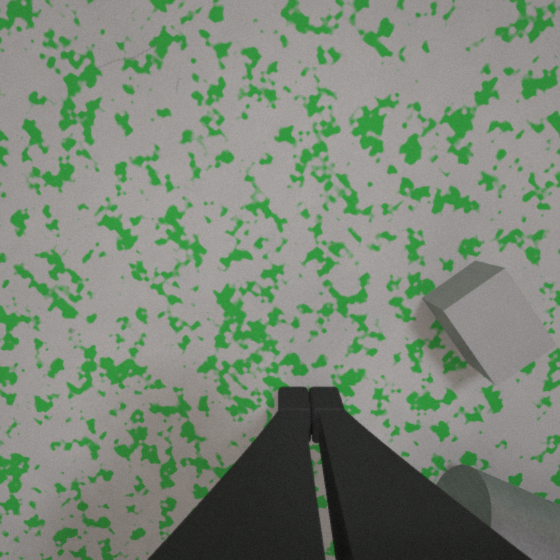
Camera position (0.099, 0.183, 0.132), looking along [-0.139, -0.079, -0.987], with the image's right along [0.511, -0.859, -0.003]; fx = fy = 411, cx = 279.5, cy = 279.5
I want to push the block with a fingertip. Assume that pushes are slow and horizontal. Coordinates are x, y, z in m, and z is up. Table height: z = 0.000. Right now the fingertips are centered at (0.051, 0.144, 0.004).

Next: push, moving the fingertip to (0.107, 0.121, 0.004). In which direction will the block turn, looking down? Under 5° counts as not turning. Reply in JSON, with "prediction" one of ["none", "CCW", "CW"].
{"prediction": "CW"}

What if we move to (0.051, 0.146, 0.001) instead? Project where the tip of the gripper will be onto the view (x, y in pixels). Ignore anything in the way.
(301, 394)

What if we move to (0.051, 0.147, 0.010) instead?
(301, 405)

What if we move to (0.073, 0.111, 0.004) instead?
(428, 396)

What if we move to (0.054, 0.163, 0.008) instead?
(262, 372)

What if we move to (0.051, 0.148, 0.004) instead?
(295, 396)

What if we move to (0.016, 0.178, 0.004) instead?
(167, 438)
